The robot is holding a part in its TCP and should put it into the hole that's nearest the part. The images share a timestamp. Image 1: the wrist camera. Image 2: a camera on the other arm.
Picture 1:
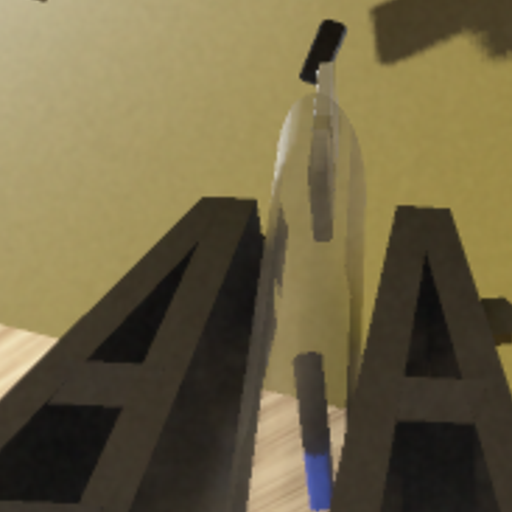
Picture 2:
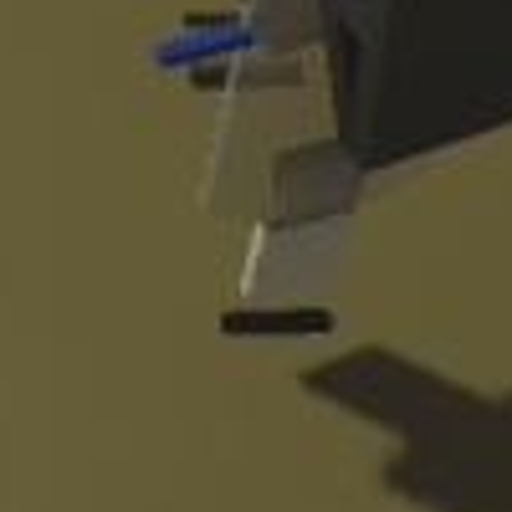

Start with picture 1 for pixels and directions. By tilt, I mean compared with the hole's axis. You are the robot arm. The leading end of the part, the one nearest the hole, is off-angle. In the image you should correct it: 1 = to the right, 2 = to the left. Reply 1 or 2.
1
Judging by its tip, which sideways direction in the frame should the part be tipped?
Right
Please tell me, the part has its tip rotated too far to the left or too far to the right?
Too far to the left.
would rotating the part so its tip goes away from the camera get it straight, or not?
no
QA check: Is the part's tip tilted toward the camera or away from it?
The tip is tilted 6° away from the camera.
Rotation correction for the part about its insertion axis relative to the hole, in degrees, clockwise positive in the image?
+22
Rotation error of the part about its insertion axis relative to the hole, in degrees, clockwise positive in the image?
-22
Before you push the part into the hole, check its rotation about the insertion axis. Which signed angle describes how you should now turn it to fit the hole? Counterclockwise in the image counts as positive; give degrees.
-22°
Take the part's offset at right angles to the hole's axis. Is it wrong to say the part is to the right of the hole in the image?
No
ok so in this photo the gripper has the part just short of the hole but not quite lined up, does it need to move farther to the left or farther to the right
farther to the left
